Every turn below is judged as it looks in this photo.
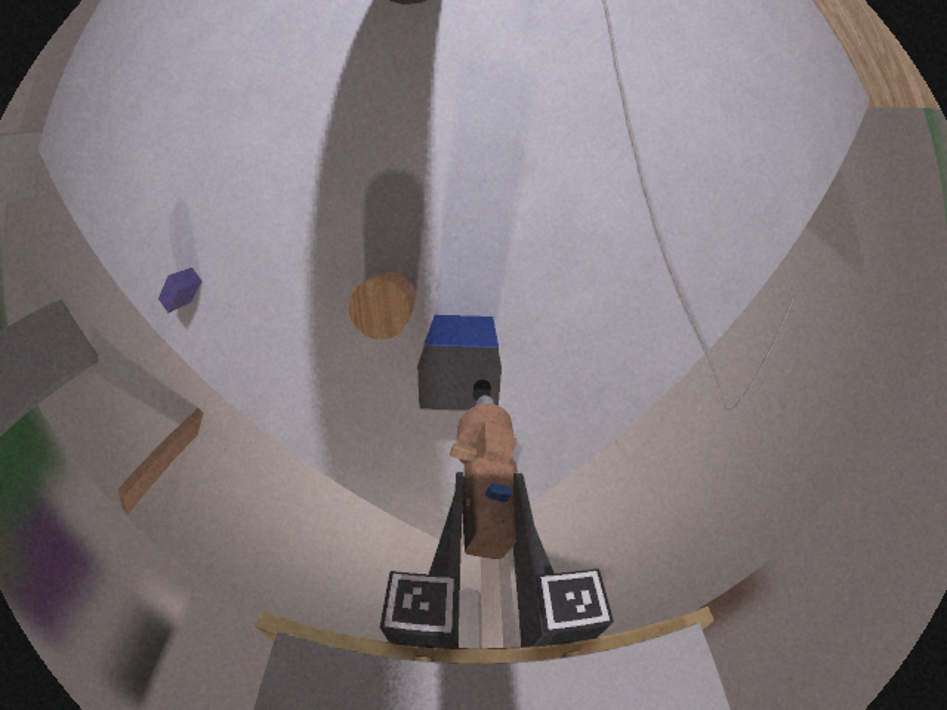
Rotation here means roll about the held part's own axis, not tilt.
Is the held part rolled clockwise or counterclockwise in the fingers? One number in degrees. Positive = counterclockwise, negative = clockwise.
-17
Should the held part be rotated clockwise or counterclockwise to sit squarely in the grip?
Counterclockwise
